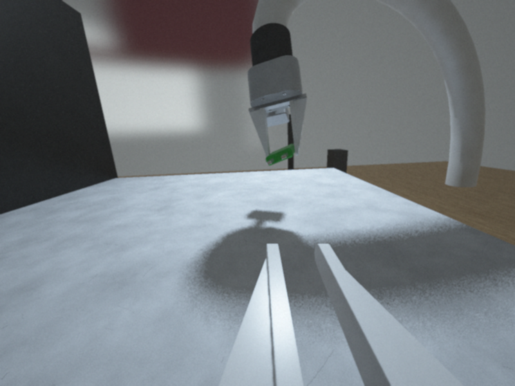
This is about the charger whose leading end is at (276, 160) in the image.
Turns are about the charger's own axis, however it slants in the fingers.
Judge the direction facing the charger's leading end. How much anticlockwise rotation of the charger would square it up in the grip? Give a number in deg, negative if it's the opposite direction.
-12.6
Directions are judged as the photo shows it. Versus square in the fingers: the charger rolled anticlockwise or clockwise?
Anticlockwise
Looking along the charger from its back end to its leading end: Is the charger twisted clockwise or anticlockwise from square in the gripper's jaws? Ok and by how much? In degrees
Clockwise, 12.6 degrees
